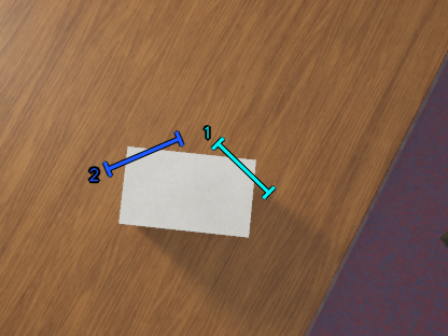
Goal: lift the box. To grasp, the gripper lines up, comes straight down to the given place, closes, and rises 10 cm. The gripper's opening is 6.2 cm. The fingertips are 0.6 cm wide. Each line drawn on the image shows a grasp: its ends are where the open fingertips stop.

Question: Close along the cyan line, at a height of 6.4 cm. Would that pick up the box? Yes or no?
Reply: No
